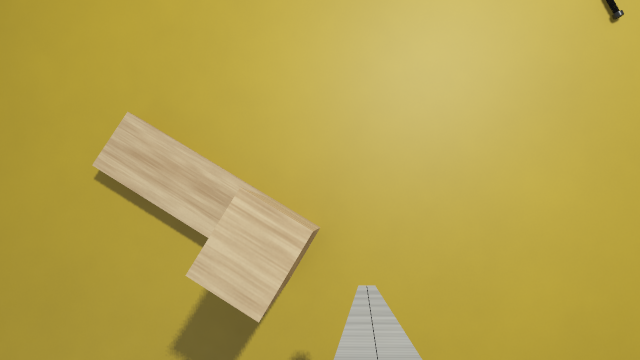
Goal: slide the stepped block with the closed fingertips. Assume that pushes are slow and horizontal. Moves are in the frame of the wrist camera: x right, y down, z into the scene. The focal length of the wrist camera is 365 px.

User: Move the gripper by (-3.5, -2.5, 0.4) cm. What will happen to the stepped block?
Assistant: It slides, and turns counterclockwise by about 10° (seen from above).
